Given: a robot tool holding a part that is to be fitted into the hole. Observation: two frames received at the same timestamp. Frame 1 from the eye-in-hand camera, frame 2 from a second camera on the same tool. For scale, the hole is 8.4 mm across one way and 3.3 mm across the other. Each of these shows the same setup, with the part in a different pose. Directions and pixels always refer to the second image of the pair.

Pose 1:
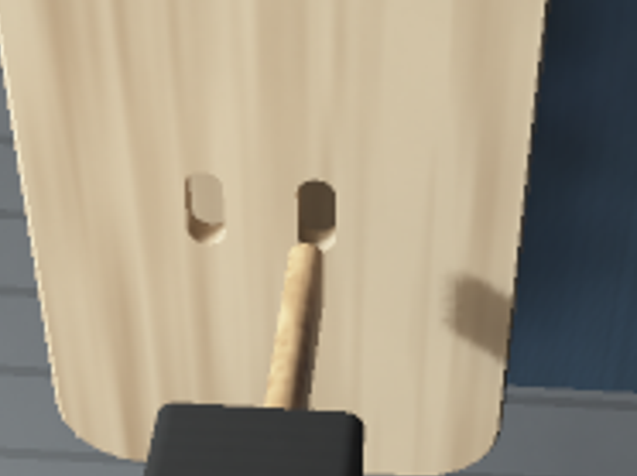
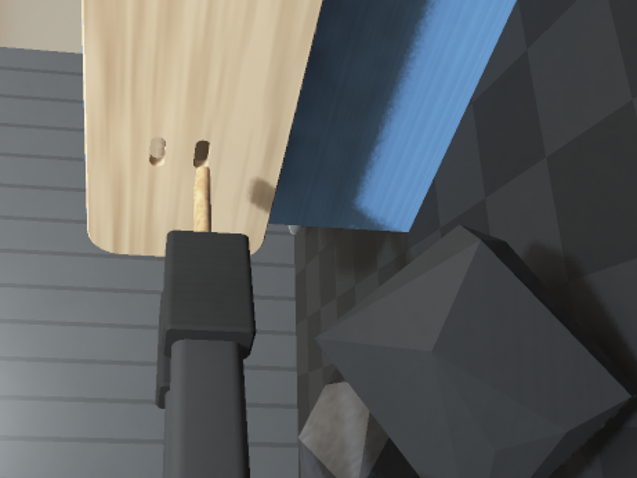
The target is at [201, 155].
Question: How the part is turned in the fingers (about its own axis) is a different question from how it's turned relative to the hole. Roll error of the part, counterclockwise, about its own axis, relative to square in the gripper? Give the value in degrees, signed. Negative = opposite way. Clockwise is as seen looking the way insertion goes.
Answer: 0

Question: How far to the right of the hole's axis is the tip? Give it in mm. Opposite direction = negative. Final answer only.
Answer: 0.0

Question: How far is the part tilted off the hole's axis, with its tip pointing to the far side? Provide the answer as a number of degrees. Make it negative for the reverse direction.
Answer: 0

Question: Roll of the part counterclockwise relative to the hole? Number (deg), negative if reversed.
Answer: 0
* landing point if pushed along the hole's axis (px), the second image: [201, 155]
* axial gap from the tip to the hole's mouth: 7.7 mm

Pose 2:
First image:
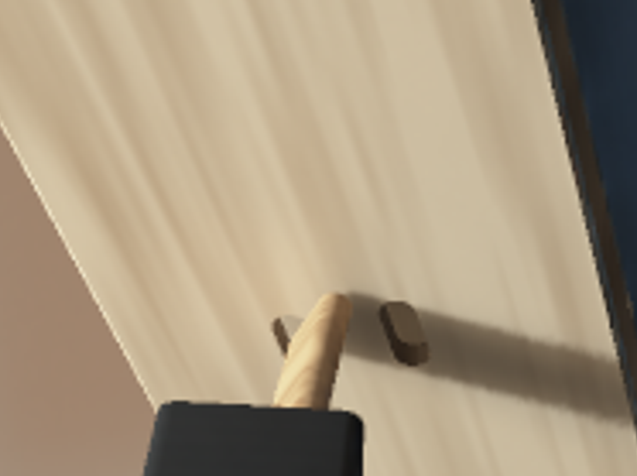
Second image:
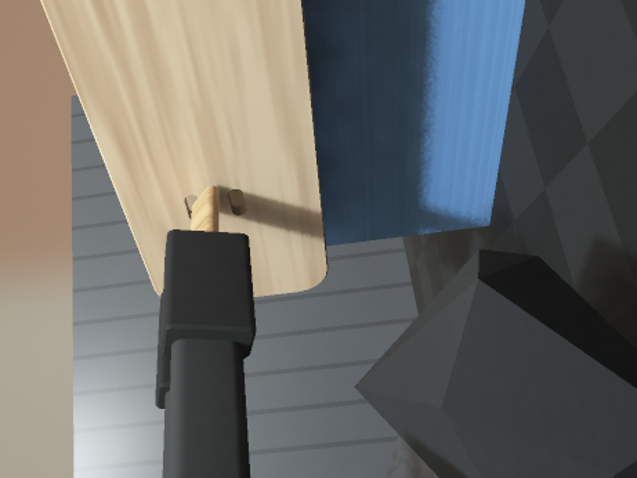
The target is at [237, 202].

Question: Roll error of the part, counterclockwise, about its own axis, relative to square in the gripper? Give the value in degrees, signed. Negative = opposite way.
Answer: -28

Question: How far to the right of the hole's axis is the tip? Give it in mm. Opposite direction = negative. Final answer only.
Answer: -6.8

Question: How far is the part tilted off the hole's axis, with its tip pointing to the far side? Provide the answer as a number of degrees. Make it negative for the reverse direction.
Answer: 11

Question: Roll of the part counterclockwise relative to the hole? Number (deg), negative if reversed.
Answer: -44
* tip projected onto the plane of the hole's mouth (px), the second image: [205, 194]
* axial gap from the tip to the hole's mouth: 1.4 mm

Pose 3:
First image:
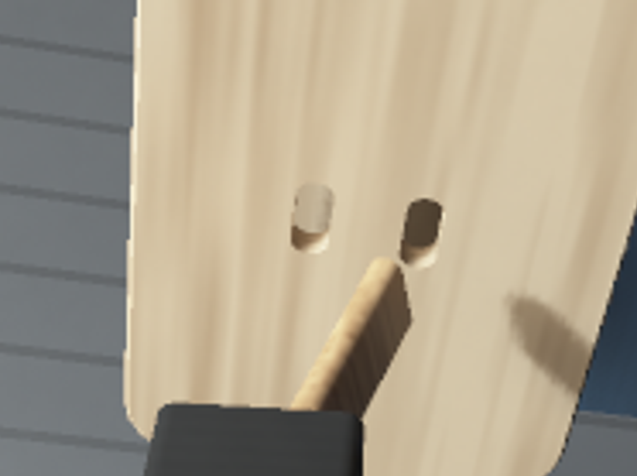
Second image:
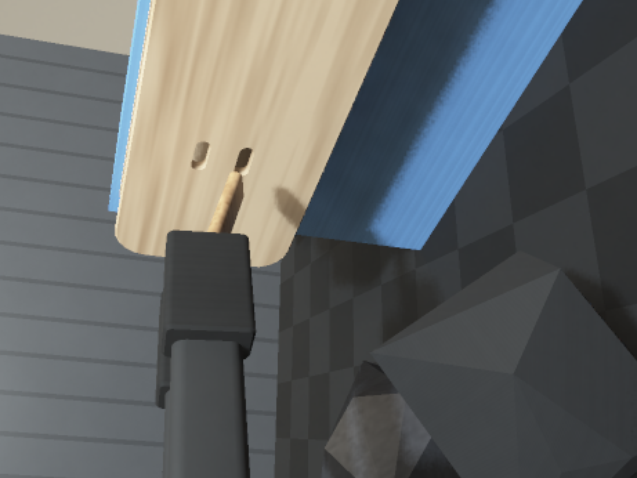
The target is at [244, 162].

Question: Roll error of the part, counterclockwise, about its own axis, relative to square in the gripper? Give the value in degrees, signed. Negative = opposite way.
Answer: 11

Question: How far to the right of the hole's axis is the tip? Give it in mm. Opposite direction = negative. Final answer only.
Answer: -1.9

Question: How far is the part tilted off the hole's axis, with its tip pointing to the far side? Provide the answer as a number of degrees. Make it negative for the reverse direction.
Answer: 3

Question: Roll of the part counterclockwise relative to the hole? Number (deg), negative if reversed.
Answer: 17
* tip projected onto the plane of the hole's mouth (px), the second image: [234, 160]
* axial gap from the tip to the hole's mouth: 8.0 mm

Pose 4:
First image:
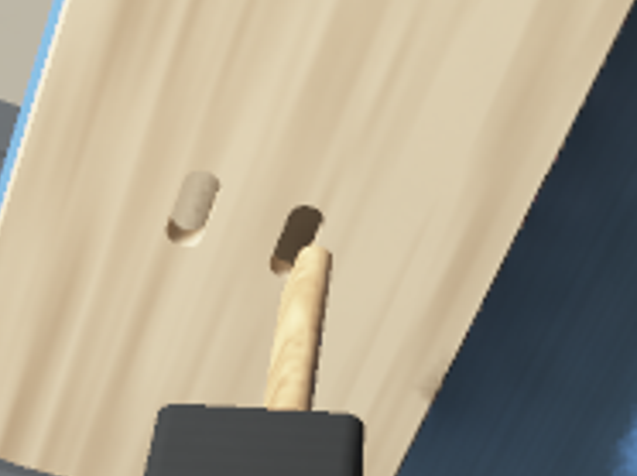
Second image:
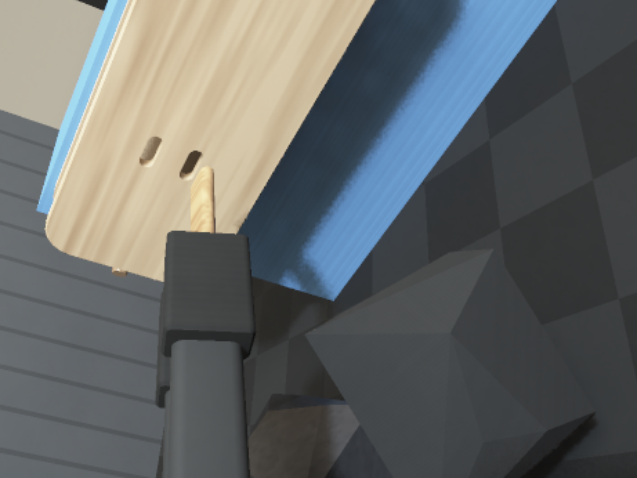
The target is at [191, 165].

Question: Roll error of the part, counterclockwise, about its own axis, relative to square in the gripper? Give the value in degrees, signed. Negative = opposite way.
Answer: -17

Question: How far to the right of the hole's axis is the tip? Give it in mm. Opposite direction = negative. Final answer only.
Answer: 2.2

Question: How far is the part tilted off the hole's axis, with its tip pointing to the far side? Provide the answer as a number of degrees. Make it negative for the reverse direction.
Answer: -9

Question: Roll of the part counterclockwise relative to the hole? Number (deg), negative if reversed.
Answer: 1
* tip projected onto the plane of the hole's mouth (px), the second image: [200, 153]
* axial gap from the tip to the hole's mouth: 10.2 mm

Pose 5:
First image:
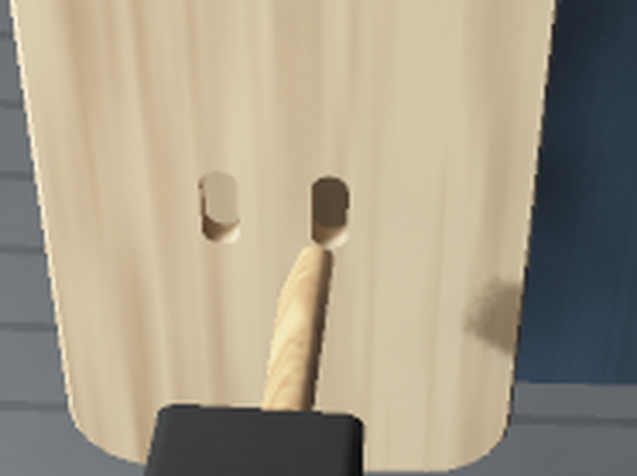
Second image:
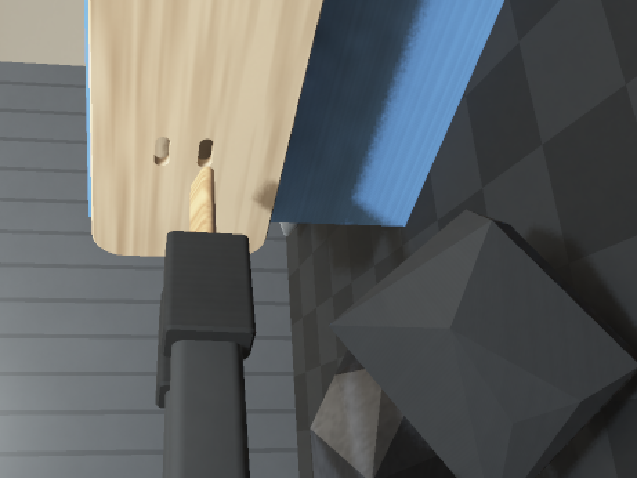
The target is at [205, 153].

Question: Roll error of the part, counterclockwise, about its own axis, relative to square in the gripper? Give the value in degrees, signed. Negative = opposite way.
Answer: -19

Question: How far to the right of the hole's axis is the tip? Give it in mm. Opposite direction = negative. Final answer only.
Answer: -1.2

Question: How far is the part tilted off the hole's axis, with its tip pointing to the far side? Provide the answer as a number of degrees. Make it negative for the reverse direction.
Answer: -1

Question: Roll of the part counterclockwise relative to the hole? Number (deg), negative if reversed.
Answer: -19
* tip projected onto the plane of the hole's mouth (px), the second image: [200, 149]
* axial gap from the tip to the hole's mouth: 9.6 mm

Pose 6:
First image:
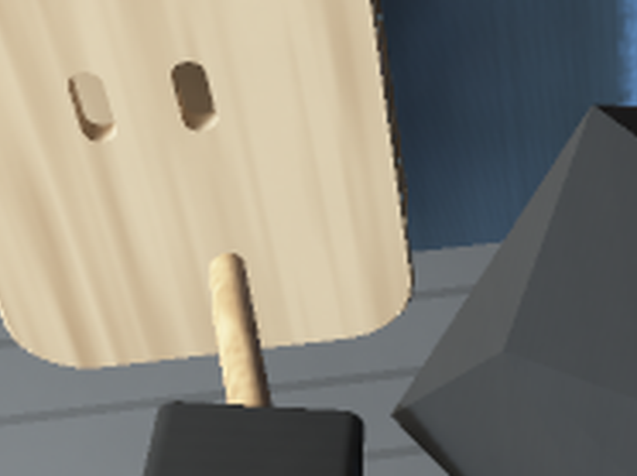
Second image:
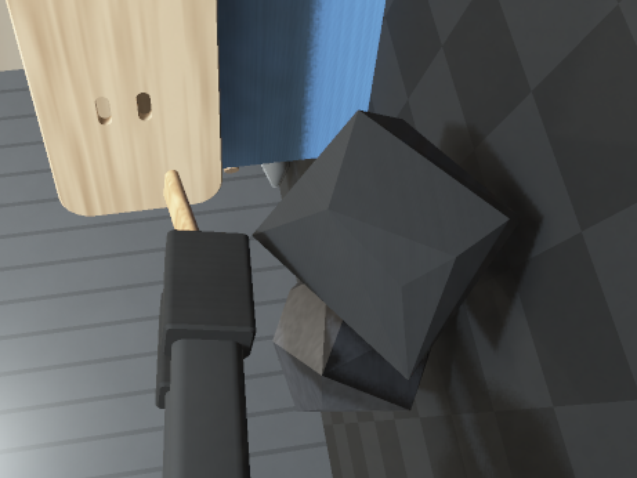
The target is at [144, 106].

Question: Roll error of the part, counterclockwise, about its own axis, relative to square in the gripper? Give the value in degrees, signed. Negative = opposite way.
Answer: 0

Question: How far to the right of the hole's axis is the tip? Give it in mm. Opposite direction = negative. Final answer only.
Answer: 4.0

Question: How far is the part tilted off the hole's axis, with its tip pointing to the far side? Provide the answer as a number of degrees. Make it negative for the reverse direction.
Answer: 0

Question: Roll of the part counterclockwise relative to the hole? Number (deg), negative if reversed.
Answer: -8
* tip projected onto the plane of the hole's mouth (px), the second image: [161, 105]
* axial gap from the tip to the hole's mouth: 26.9 mm
